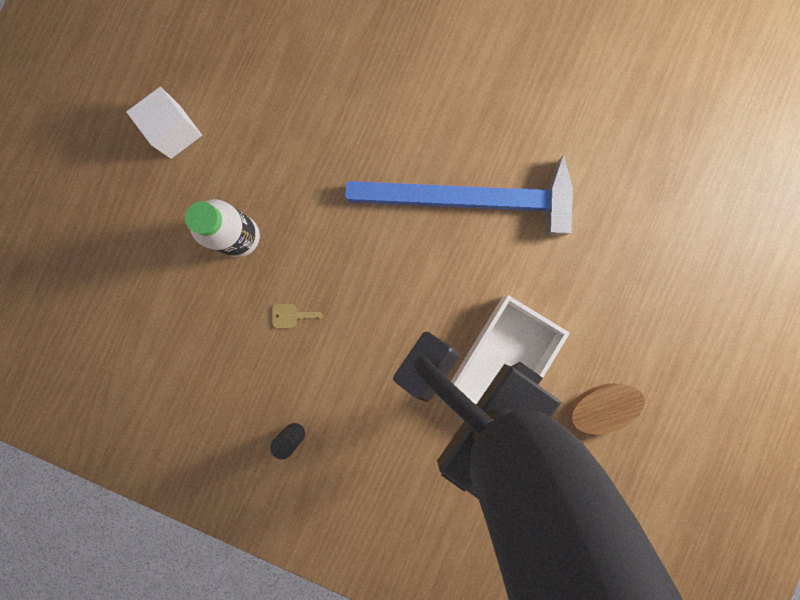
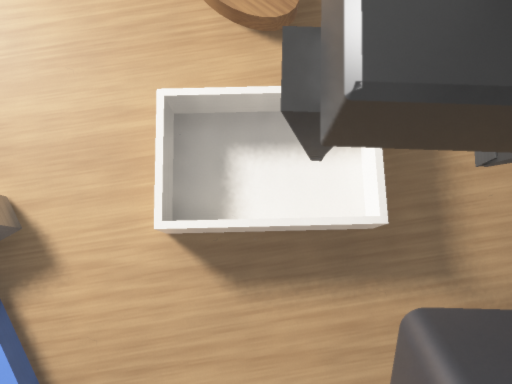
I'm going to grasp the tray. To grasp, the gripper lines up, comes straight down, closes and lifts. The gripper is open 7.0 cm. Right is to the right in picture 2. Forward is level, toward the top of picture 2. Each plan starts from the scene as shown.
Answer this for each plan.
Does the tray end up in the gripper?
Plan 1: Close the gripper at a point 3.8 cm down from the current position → Yes.
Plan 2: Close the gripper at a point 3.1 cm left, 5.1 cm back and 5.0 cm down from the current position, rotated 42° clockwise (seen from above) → No.
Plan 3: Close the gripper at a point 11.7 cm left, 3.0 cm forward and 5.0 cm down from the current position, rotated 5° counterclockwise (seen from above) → Yes.
